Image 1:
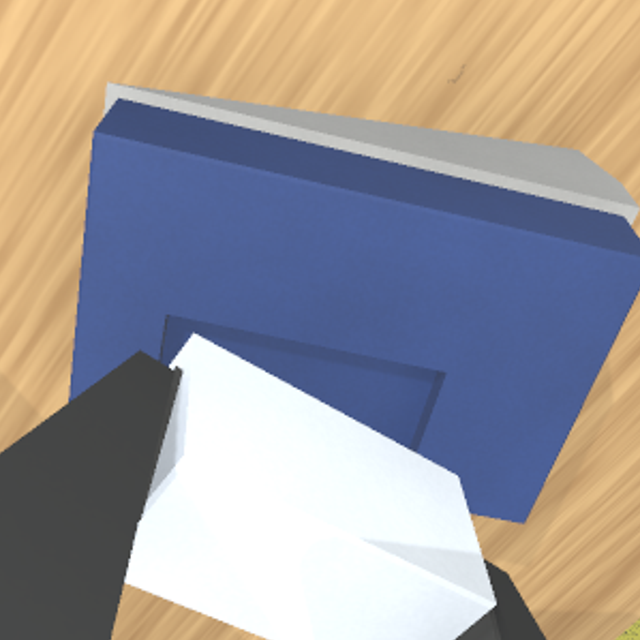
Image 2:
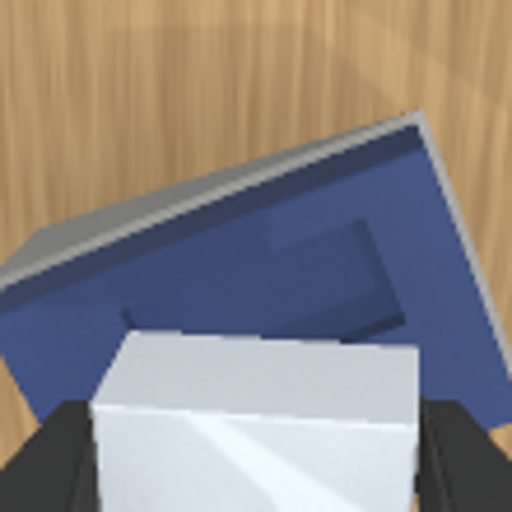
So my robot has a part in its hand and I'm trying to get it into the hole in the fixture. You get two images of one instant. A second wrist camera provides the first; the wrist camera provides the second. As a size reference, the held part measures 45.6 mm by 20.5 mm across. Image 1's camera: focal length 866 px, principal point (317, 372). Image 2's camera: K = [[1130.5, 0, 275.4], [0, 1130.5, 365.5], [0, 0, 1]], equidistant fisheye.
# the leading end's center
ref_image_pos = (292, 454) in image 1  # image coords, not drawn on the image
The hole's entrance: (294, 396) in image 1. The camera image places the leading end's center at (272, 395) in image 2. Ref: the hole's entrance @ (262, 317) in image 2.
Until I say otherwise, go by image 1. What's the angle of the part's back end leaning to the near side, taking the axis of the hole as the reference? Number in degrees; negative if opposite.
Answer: -1.9

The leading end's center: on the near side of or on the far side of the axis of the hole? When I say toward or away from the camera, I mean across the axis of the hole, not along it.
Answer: Near side

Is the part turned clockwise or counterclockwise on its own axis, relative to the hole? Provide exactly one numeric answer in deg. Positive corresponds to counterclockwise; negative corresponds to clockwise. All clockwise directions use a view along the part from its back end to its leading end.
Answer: -23.1

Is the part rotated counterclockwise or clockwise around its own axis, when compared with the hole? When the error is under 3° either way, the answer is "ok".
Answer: Clockwise
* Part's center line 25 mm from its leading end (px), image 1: (302, 590)
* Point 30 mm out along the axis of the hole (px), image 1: (286, 519)
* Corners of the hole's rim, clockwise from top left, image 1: (166, 314), (446, 372), (410, 470), (149, 419)
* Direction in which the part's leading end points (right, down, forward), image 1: [-0.07, -0.58, 0.81]
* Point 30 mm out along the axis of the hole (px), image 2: (256, 396)
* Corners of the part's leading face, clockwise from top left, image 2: (134, 333), (415, 349), (407, 456), (140, 437)
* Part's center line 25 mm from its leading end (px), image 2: (251, 479)
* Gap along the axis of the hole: 21.5 mm
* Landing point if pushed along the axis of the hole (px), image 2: (275, 339)
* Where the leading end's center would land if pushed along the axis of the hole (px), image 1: (298, 372)

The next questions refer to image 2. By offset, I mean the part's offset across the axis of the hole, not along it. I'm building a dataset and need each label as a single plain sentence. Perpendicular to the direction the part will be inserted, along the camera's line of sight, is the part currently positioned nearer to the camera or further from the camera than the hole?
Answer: It is positioned further from the camera.

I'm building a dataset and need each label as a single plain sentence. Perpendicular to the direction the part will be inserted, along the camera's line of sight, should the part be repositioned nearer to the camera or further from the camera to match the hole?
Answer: It should be repositioned nearer to the camera.
